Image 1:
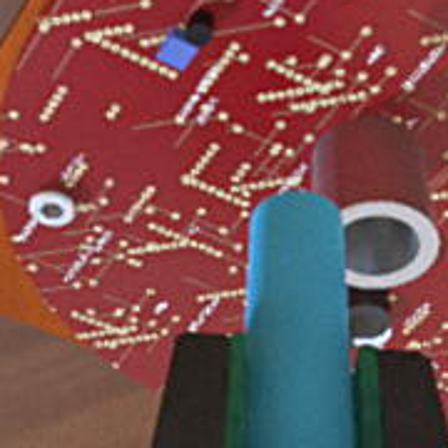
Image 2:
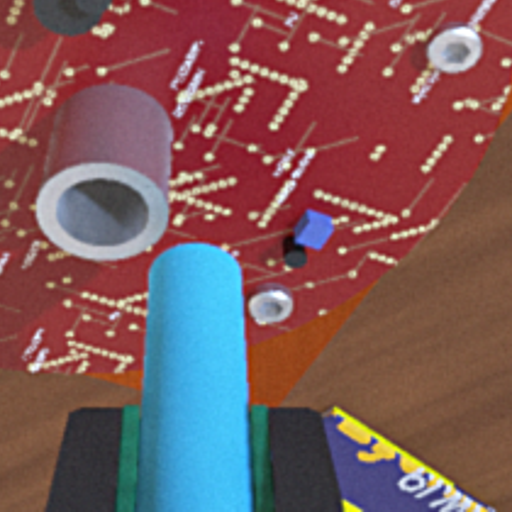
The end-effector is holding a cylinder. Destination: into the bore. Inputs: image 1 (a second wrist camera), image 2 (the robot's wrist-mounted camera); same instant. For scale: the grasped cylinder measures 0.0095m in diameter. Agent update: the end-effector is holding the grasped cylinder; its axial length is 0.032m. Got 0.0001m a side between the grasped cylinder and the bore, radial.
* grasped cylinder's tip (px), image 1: (297, 215)
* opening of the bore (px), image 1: (376, 246)
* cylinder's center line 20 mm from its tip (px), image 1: (296, 412)
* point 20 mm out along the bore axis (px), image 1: (393, 437)
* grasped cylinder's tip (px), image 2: (194, 268)
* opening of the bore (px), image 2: (102, 213)
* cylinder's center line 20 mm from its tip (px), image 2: (194, 461)
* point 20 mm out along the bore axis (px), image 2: (79, 395)
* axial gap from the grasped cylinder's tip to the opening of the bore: 2.0 mm
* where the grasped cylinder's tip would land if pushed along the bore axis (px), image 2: (194, 253)
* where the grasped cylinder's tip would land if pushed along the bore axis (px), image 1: (297, 200)
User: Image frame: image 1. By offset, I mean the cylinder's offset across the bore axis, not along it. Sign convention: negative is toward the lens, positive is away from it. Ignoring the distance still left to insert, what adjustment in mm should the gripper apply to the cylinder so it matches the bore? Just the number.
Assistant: 7.6
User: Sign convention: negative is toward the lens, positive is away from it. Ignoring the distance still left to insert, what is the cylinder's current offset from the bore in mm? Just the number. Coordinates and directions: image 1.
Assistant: -7.6
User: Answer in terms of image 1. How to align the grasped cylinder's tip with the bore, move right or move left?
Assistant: right
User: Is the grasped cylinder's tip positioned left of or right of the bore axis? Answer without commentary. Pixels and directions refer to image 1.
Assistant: left
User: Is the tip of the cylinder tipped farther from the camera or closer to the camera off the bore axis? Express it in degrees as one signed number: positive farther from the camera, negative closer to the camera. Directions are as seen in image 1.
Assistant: 0
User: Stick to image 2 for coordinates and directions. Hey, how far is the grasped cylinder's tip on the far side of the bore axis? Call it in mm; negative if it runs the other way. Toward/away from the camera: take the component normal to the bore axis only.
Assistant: +5.3
